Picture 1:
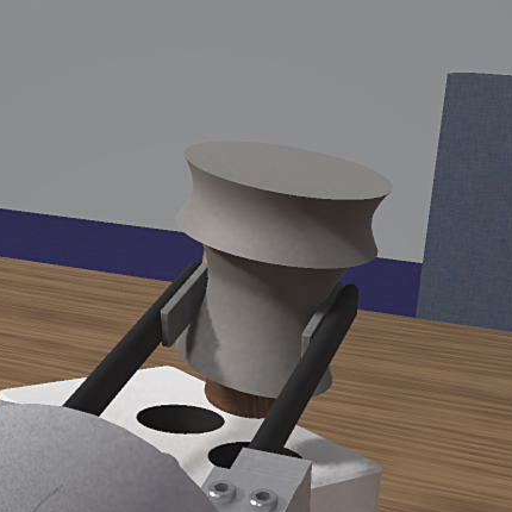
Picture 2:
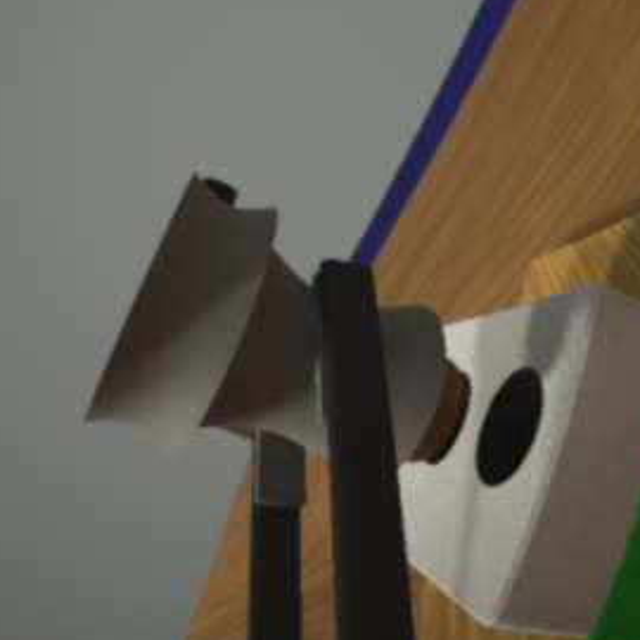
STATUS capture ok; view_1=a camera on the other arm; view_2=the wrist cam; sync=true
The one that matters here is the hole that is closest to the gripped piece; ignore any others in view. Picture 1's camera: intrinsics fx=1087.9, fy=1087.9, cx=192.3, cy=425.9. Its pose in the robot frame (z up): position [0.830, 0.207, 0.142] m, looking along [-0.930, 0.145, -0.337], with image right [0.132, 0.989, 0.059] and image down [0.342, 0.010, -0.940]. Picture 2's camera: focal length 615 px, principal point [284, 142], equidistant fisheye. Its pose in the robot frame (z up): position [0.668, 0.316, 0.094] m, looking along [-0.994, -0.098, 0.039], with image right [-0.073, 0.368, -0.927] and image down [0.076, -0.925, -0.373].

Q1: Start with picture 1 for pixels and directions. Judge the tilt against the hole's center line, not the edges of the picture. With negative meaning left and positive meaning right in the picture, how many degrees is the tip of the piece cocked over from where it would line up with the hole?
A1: -5°
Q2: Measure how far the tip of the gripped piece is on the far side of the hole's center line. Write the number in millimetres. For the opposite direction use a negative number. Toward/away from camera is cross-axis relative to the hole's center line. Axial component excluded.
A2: 2.8
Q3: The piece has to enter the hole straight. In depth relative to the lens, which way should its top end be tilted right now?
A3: Away from the lens
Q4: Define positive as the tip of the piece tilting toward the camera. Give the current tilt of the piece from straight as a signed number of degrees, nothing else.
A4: -7
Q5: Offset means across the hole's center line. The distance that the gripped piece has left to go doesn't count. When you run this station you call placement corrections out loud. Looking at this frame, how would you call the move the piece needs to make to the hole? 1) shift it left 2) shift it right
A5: 2
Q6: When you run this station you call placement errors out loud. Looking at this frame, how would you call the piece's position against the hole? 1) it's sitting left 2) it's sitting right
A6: 1
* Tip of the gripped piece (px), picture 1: [245, 400]
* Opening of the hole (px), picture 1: [256, 458]
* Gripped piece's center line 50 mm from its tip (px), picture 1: [278, 222]
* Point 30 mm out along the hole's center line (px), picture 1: [264, 353]
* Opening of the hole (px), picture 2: [507, 426]
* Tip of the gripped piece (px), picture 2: [431, 411]
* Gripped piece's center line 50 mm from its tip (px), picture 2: [205, 325]
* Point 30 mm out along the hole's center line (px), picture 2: [377, 384]
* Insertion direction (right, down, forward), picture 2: [0.93, 0.37, -0.04]
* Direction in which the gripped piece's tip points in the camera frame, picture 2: [0.90, 0.42, 0.10]
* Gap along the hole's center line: 15.7 mm
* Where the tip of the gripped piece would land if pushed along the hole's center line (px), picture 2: [496, 431]
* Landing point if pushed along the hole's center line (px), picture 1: [241, 453]
